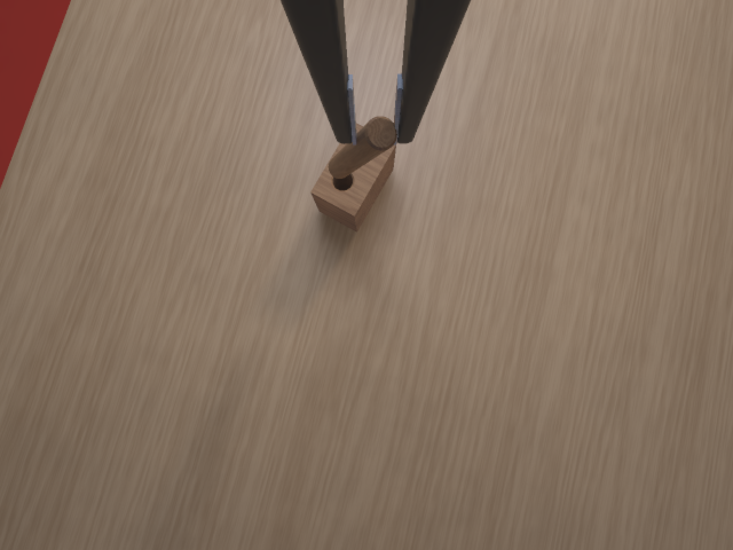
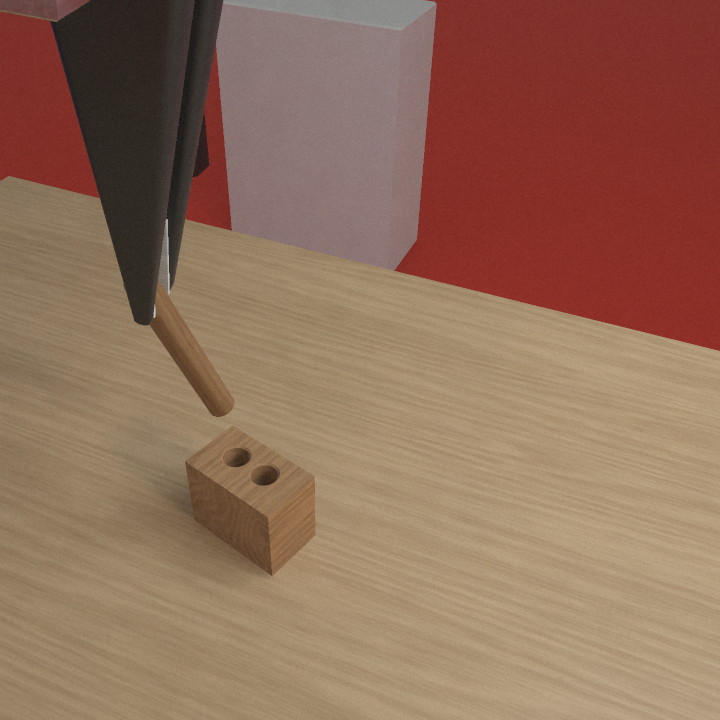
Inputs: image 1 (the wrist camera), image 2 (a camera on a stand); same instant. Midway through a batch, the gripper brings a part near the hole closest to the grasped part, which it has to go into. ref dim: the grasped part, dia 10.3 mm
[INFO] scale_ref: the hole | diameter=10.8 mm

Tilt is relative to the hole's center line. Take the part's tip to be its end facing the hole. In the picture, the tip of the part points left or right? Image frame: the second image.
right
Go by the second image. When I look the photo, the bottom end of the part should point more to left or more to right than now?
left
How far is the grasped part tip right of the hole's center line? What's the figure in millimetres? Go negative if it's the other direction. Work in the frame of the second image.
-3
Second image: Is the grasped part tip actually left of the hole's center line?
yes
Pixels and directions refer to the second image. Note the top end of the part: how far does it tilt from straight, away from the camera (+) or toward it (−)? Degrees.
-10°
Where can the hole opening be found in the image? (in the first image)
[342, 180]
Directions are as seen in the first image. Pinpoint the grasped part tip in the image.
[339, 167]
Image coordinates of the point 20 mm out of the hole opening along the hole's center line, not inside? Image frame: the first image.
[339, 166]
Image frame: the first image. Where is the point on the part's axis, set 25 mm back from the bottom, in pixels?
[350, 158]
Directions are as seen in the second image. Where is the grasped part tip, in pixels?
[222, 406]
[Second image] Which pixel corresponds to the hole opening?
[236, 456]
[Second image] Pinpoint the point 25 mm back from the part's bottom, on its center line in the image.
[197, 368]
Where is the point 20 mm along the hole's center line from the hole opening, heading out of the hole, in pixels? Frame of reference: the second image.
[232, 419]
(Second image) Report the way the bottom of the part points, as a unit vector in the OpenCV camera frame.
[0.23, 0.60, 0.77]
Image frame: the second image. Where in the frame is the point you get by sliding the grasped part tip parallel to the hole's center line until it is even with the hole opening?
[227, 455]
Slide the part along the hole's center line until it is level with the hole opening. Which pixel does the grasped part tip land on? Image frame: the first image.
[343, 186]
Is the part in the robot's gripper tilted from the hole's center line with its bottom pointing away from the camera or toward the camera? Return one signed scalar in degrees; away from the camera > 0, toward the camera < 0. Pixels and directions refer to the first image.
16
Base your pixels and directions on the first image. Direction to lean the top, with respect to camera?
Away from the camera.
